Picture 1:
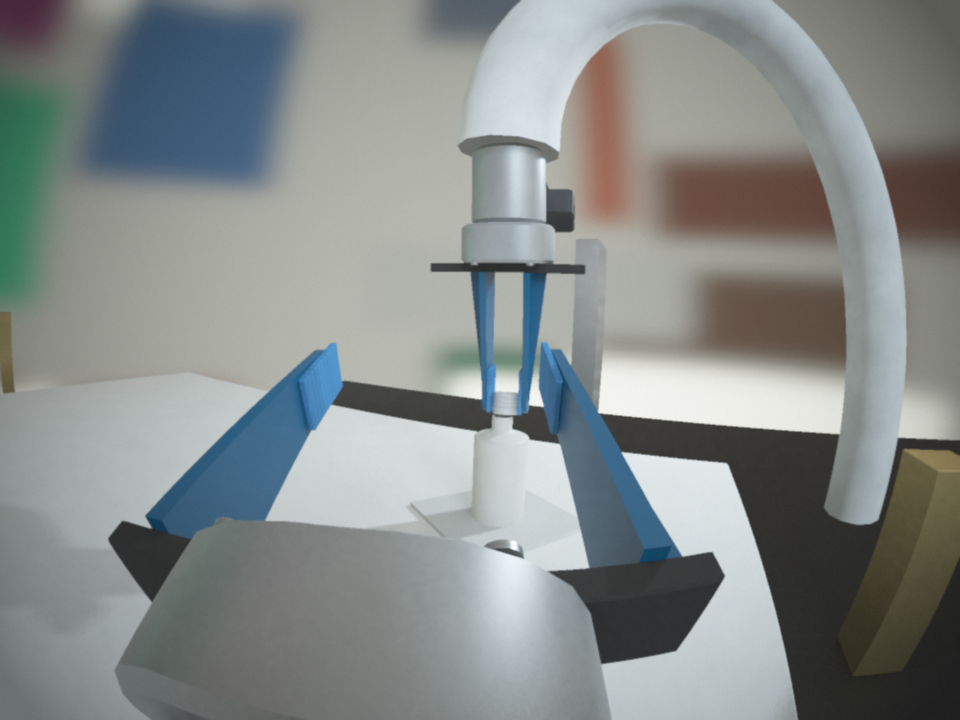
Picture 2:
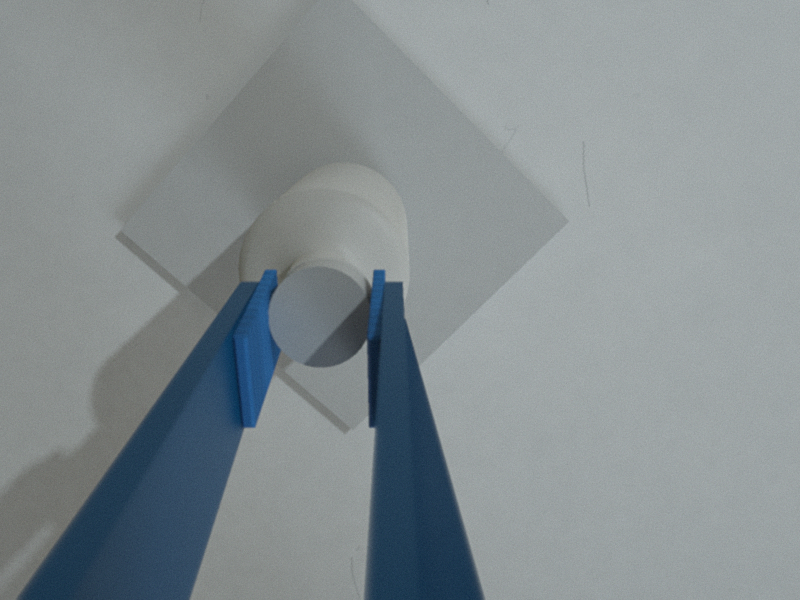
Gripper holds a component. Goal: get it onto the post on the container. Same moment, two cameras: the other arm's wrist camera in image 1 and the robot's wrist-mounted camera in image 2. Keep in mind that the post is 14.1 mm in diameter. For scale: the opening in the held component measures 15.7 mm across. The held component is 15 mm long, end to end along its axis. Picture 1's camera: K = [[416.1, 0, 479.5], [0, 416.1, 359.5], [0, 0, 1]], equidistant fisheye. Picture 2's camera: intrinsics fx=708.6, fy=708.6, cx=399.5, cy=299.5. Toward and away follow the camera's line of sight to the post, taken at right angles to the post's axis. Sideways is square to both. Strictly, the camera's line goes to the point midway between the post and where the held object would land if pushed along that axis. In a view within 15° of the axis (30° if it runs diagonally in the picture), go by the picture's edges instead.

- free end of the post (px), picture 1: (502, 415)
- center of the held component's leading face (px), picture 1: (506, 413)
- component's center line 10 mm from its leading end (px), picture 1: (506, 398)
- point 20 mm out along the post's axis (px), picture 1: (503, 387)
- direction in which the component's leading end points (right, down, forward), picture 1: [-0.06, 1.00, -0.01]
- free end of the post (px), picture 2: (316, 292)
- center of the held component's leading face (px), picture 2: (328, 303)
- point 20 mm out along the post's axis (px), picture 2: (303, 323)
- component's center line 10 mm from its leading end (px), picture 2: (322, 312)
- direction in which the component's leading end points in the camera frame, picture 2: [0.01, -0.17, 0.98]
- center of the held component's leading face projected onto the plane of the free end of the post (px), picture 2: (329, 300)
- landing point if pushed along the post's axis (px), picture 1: (505, 416)
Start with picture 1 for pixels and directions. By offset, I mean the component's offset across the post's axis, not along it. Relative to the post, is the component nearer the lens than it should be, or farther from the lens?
Nearer
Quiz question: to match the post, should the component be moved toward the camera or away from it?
Away from it
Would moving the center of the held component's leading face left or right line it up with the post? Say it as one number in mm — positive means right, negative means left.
-2.3
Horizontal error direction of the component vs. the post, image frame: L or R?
R
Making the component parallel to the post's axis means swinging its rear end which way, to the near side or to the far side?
near side
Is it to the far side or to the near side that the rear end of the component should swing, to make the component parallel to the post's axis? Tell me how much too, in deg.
near side, 6°
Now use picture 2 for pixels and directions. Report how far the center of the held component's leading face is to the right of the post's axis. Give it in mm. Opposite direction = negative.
3.1
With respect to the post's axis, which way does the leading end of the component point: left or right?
right
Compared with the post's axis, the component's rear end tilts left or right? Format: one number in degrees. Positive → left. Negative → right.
3
